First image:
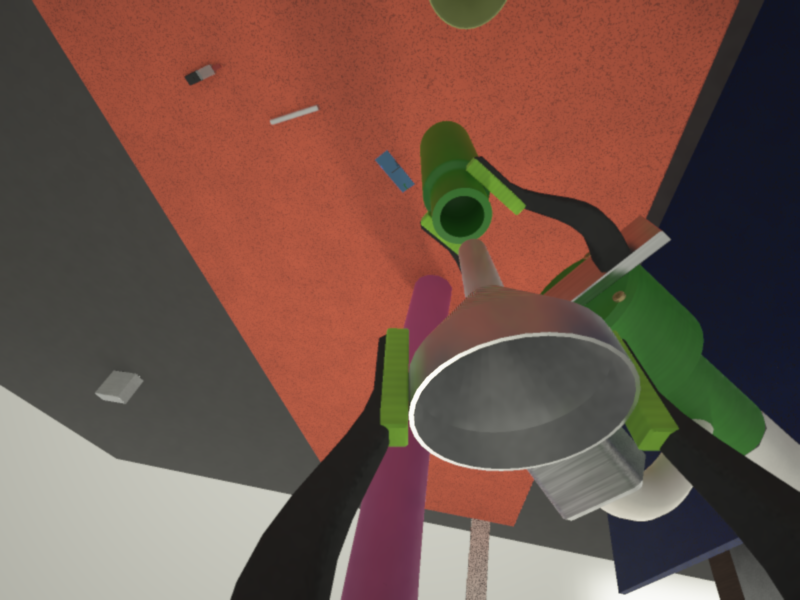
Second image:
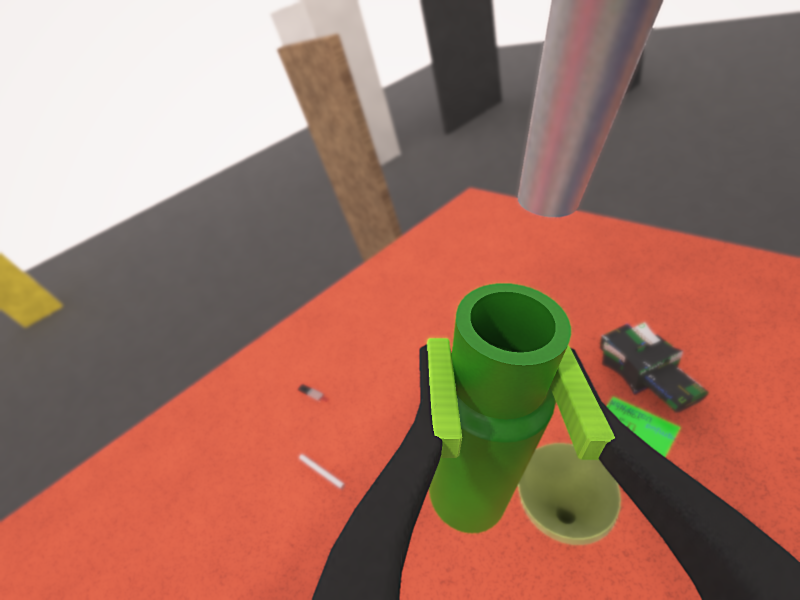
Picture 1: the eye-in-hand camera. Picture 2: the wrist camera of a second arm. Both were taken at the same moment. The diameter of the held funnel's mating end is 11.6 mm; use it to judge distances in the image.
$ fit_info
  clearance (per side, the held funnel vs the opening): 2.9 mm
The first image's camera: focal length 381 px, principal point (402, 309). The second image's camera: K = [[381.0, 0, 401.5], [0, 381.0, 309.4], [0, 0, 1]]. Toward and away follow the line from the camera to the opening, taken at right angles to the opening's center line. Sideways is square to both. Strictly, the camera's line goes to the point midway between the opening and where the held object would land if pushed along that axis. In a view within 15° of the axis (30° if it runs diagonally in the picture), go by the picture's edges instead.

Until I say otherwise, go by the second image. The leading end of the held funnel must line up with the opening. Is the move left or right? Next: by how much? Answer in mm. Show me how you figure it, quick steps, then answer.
Tip at (547, 200), opening at (512, 319)
Gap along the axis ≈ 27.4 mm
Pushed straight in, it lands at (515, 320)
Its miss has a component of 3.1 px right
Scale that way ≈ 5.0 px/mm
Offset = 3.1 / 5.0 = 0.6 mm
So: left, 0.6 mm

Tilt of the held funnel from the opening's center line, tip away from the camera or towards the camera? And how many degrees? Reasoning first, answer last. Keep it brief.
If it were straight, the held funnel would be seen about 62° from end-on
It's seen about 60° from end-on
Its back end leans 62 - 60 = 2° towards the camera, so its tip points away from the camera
So: away, 2 deg

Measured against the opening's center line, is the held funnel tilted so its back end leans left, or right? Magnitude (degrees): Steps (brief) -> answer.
Tip at (547, 200)
20 mm back along its center line: (590, 51)
If it were straight, that would be at (588, 49)
The difference has a component of 2.6 px right
At about 8.92 px/mm, that's 2.6 / 8.92 = 0.3 mm
Its back end leans asin(0.3 / 20) = 1° that way, so its tip points left
So: right, 1 deg
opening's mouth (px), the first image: (462, 217)
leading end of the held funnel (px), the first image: (472, 251)
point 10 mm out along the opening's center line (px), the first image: (464, 228)
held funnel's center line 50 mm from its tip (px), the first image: (505, 361)
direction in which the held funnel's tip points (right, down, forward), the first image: [-0.01, -0.63, 0.77]
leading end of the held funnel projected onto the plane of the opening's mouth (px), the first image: (463, 216)

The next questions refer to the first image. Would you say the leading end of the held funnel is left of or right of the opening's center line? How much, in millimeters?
right, 0.6 mm
